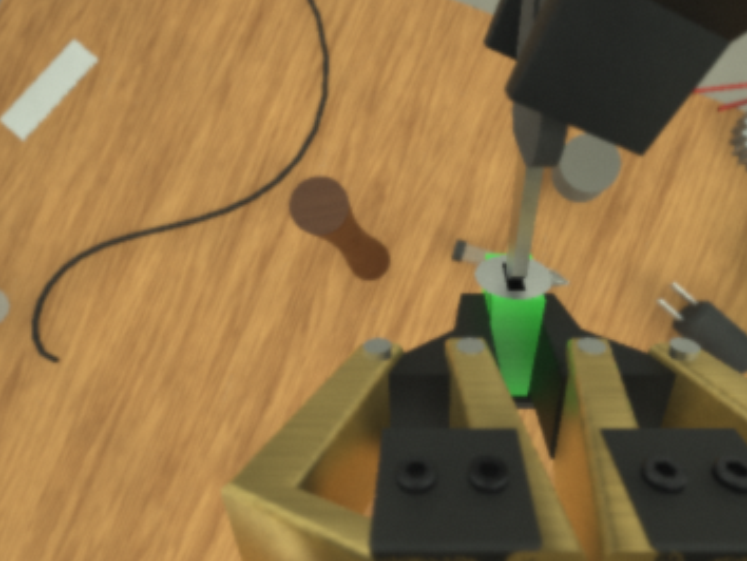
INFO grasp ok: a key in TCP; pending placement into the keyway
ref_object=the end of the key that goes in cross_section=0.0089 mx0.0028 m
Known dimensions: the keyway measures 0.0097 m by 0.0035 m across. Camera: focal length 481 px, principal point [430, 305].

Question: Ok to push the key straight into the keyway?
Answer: Yes. It's lined up and straight, so guide it straight in.
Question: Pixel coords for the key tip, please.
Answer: [514, 275]
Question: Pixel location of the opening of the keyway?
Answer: [513, 276]
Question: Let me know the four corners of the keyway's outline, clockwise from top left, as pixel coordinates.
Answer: [501, 262], [518, 262], [526, 290], [507, 290]
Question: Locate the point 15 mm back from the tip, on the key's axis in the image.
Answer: [523, 205]
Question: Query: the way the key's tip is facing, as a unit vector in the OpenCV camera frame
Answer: [0.00, 0.78, 0.63]
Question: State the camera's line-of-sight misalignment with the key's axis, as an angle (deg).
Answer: 55
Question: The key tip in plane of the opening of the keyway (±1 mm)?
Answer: Yes
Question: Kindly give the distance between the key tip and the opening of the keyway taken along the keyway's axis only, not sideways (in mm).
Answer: 0.2
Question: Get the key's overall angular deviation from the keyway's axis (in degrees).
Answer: 0
